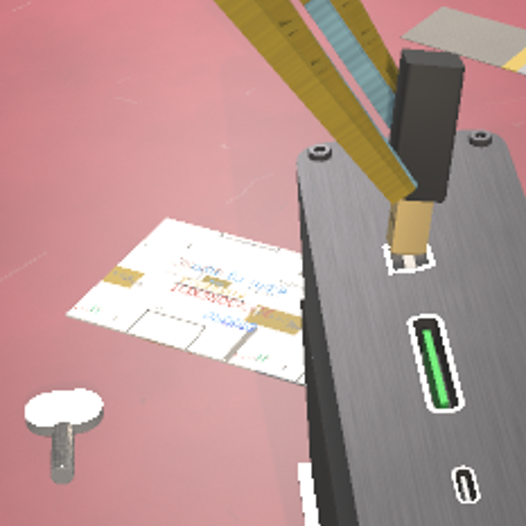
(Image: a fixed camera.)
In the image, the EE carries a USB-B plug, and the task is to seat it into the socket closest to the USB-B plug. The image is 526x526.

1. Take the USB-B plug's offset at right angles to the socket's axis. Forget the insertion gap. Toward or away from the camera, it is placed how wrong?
Too much toward the camera
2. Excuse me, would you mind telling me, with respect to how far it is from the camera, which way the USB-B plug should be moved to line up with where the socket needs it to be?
Farther from the camera
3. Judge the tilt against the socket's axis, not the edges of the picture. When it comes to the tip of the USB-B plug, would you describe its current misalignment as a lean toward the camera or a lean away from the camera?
Toward
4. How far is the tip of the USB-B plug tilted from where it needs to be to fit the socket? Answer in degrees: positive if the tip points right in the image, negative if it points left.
-8.8°
